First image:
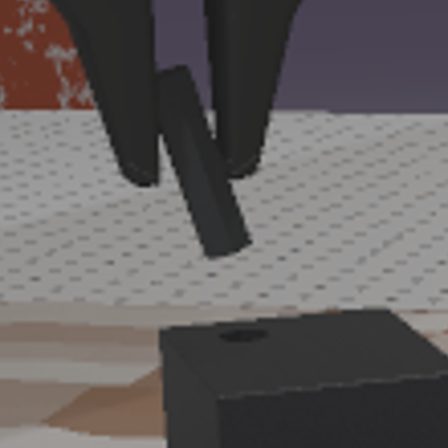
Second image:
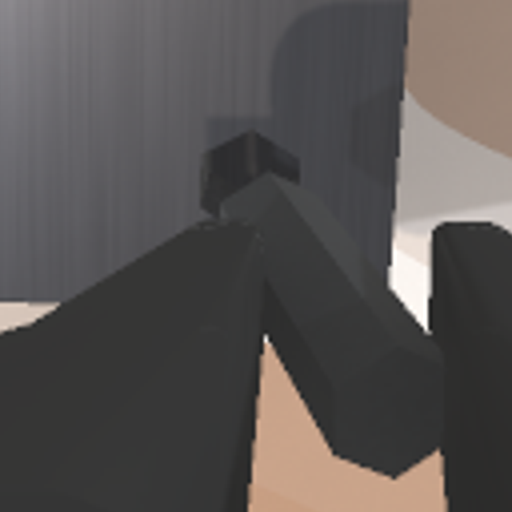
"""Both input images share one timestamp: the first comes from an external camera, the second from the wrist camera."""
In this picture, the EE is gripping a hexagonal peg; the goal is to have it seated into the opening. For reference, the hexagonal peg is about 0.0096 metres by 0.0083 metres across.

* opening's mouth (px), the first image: (244, 335)
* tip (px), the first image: (228, 249)
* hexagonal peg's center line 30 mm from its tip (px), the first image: (173, 97)
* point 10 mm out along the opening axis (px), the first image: (241, 283)
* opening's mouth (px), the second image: (249, 183)
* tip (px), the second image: (268, 225)
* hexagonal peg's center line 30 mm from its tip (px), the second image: (375, 382)
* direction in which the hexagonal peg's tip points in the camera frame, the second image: [-0.32, -0.35, 0.88]
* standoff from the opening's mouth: 17.0 mm
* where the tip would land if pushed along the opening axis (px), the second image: (277, 163)
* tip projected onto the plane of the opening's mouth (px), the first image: (234, 339)

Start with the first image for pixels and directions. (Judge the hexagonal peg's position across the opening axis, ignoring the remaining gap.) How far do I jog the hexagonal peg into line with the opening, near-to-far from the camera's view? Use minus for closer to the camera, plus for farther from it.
+2.6 mm

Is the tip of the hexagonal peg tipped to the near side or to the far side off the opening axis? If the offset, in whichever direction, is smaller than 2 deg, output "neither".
far side

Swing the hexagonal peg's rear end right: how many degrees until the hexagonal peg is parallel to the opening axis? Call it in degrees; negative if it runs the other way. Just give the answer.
+16

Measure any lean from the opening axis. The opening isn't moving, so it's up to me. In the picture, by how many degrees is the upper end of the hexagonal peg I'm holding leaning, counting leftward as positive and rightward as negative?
16°

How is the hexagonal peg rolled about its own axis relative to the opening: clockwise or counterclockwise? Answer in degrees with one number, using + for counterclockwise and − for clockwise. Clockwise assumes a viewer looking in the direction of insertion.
+3
